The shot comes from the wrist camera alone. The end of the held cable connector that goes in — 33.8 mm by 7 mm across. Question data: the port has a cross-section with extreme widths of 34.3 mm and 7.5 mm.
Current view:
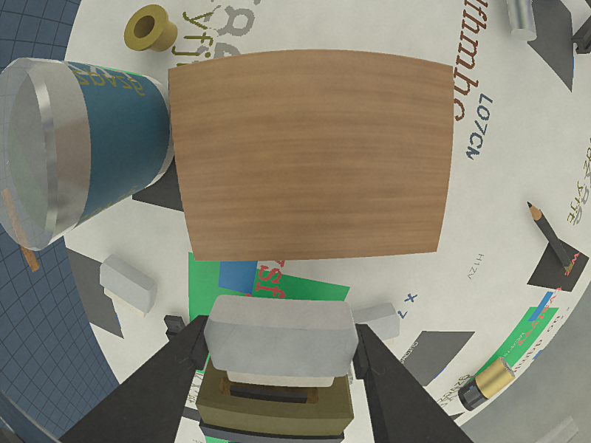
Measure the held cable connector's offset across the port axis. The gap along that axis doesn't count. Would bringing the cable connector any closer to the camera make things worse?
No
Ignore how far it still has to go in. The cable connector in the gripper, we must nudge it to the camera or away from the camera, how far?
To the camera, 2 mm.
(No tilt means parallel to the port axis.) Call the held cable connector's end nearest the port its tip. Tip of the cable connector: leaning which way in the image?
Right
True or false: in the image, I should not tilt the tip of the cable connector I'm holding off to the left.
False
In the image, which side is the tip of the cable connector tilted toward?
Right
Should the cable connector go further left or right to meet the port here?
left
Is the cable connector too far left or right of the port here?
right
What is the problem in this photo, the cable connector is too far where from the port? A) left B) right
B
